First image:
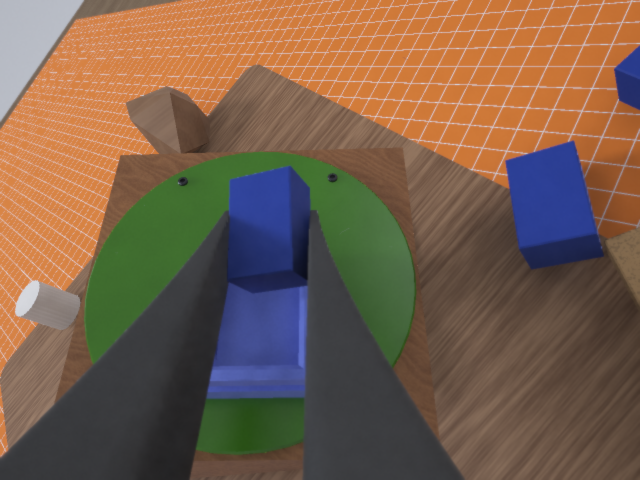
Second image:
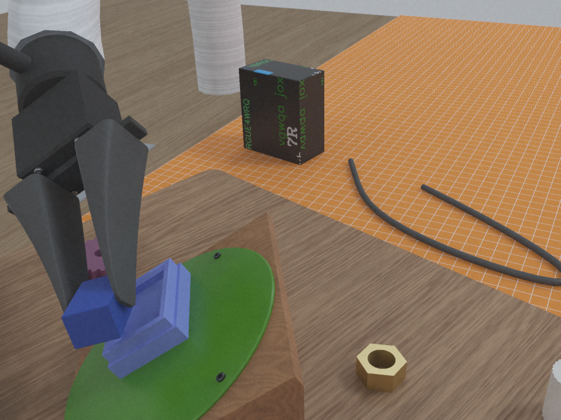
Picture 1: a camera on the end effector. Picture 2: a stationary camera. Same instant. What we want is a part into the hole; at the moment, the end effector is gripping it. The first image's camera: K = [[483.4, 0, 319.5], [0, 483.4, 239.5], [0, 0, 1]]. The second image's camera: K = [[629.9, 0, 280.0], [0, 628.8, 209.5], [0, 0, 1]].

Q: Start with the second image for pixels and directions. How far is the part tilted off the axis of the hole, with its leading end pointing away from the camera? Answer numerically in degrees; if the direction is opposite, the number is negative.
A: 1
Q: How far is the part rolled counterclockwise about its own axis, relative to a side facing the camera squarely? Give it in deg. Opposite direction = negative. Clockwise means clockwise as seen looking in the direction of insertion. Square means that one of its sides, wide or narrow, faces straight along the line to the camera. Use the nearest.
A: -23
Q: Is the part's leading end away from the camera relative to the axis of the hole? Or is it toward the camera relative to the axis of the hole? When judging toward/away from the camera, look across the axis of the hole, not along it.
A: Toward
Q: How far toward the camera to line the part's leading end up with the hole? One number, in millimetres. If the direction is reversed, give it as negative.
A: -14.1
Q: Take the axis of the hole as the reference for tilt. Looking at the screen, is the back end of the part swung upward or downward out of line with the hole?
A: upward
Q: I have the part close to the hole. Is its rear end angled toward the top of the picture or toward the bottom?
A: Top
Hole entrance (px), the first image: (258, 304)
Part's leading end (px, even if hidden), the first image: (282, 240)
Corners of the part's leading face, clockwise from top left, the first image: (255, 201), (309, 189), (312, 284), (254, 292)
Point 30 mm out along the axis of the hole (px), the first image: (245, 268)
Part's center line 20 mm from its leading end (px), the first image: (258, 221)
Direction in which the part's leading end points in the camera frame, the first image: [0.35, 0.32, 0.88]
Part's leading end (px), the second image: (107, 324)
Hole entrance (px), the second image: (137, 303)
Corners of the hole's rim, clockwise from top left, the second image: (121, 293), (161, 267), (156, 315), (111, 343)
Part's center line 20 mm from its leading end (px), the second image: (93, 292)
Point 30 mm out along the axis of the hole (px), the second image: (102, 269)
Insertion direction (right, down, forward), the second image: [0.54, 0.70, 0.46]
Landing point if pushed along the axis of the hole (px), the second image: (120, 336)
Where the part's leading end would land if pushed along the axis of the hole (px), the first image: (284, 253)
